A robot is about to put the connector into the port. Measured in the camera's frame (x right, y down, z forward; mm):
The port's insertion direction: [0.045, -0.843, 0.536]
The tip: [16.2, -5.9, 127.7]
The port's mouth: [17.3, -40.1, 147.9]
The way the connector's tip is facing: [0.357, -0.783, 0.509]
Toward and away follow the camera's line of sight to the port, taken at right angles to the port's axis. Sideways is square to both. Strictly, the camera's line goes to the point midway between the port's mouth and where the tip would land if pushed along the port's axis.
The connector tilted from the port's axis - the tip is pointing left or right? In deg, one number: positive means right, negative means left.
18
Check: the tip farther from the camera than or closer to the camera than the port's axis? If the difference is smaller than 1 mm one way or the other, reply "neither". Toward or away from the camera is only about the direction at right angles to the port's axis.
farther
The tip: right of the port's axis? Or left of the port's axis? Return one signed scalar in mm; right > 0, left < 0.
0.6
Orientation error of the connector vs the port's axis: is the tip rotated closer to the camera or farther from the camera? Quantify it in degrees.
farther, 3 degrees
